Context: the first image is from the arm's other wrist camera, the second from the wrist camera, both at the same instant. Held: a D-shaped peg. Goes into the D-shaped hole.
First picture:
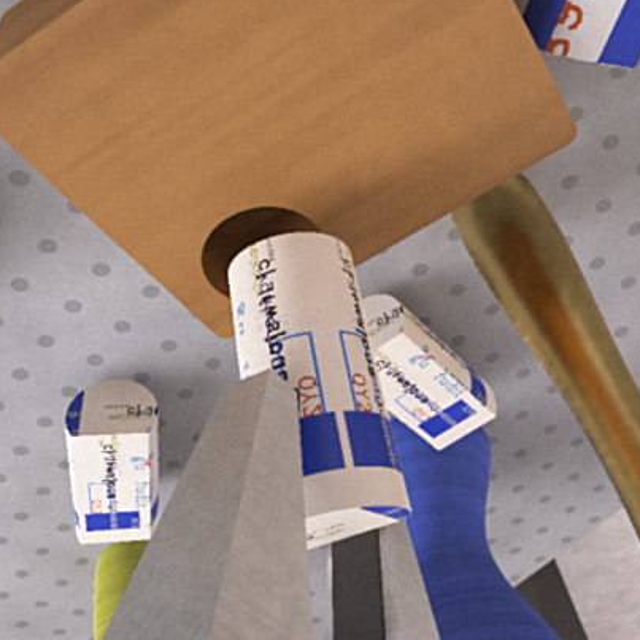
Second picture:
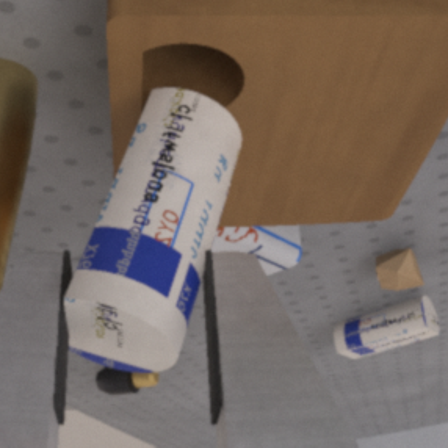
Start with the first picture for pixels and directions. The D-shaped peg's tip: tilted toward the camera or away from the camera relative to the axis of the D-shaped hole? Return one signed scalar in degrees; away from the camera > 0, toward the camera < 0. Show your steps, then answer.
Tip at (290, 266)
30 mm back along its center line: (316, 416)
If it were straight, that would be at (310, 386)
The difference has a component of 38.8 px away from the camera
At about 3.94 px/mm, that's 38.8 / 3.94 = 9.8 mm
Its back end leans asin(9.8 / 30) = 19° that way, so its tip points toward the camera
Answer: -19

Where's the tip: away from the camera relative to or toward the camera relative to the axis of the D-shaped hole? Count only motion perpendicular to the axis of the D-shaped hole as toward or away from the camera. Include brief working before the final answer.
The first picture: tip at (290, 266), D-shaped hole at (264, 257)
The second picture: tip at (183, 131), D-shaped hole at (180, 84)
Let g be the gap along the axis, d the offset away from the first picture's camera, and s the offset to the right in the first picture
s ≈ 4.8 mm
In the first picture it looks 2.5 mm out along the axis: 0.64 g + 0.77 d - 0.02 s = 2.5
In the second picture it looks 9.6 mm out along the axis: 0.81 g - 0.31 d + 0.51 s = 9.6
Solving: g = 7.7 mm, d = -3.0 mm
Answer: Toward
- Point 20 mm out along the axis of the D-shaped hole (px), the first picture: (273, 326)
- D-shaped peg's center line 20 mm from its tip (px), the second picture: (155, 208)
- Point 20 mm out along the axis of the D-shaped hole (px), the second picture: (184, 169)
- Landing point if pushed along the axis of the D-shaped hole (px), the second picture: (181, 100)
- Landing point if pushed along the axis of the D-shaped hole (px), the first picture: (286, 242)
